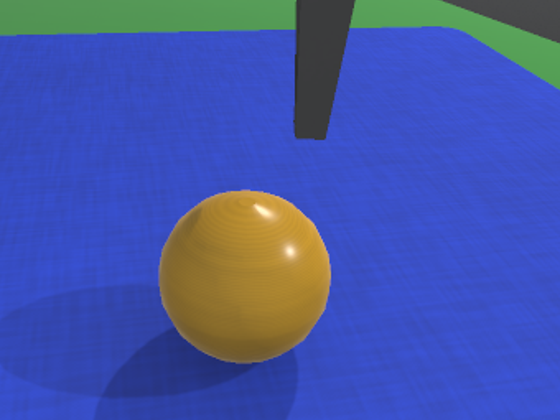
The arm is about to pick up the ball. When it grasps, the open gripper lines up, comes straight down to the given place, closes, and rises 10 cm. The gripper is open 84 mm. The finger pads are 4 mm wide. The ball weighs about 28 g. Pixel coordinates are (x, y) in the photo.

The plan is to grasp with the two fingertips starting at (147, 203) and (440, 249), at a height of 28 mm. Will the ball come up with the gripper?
No.
